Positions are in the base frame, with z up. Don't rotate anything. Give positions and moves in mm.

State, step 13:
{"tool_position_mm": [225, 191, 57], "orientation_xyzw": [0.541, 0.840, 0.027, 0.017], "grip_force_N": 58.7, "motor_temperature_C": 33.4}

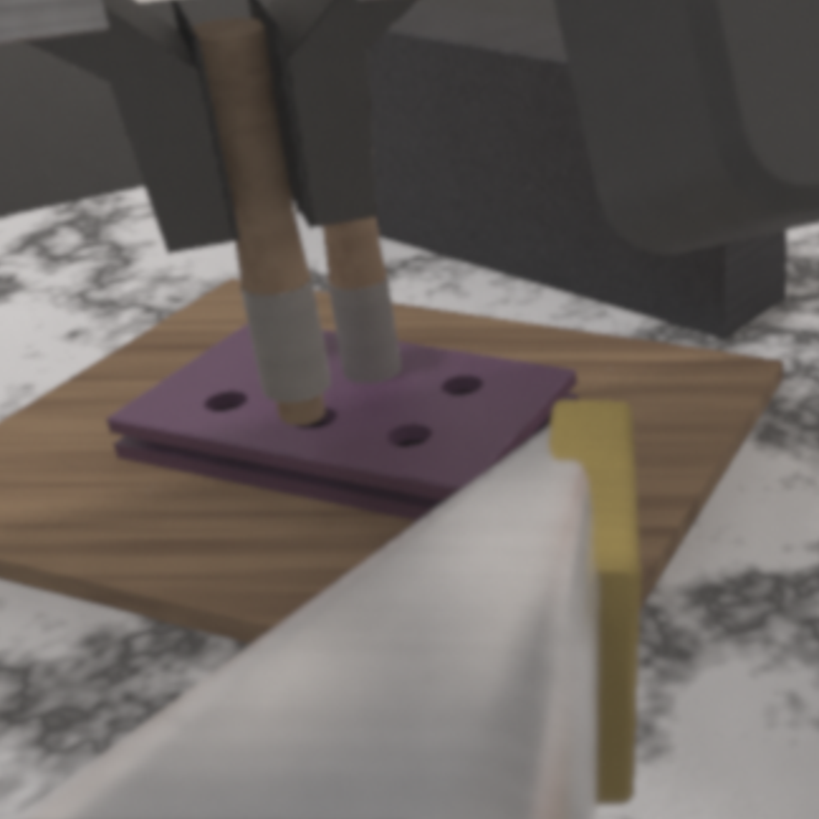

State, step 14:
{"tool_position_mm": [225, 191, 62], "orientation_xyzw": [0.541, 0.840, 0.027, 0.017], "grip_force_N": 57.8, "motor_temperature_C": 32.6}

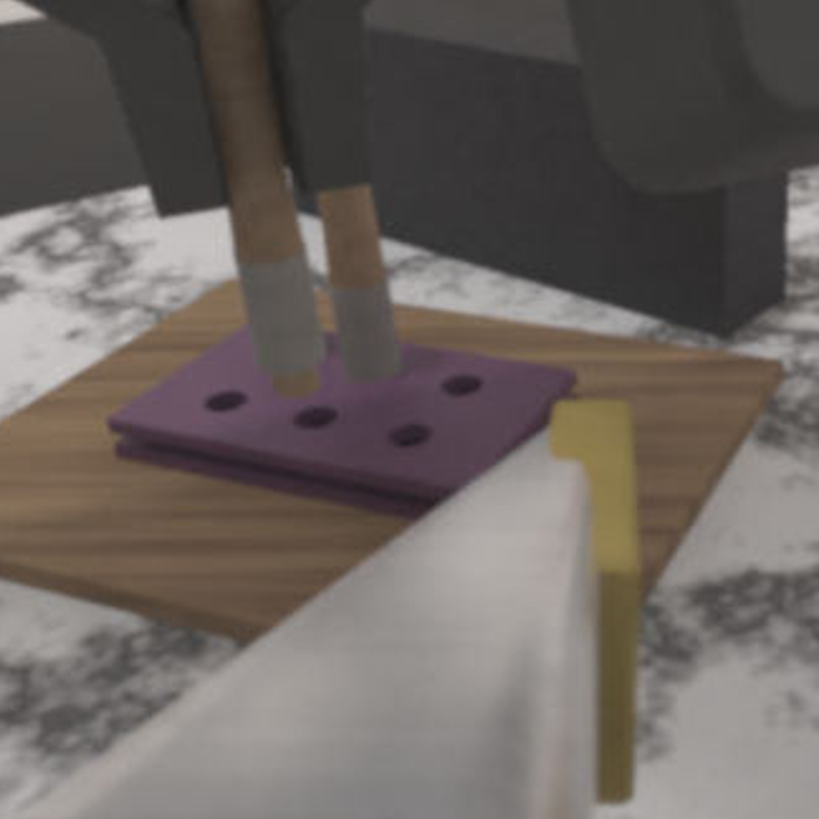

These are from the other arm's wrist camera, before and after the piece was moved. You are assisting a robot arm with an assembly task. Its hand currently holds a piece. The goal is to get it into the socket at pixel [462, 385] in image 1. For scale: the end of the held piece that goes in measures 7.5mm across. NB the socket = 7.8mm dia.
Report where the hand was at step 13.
[225, 191, 57]

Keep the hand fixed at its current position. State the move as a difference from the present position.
[0, 0, 0]

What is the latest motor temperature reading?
32.6 C
